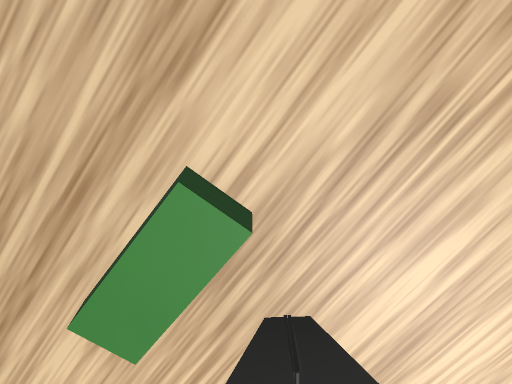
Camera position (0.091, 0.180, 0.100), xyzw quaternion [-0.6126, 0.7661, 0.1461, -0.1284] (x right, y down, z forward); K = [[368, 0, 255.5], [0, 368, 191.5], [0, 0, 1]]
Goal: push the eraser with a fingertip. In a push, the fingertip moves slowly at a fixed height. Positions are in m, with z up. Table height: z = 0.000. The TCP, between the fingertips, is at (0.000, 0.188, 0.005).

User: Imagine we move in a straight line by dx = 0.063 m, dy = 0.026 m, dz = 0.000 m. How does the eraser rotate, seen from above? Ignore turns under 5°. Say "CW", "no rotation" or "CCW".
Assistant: CCW
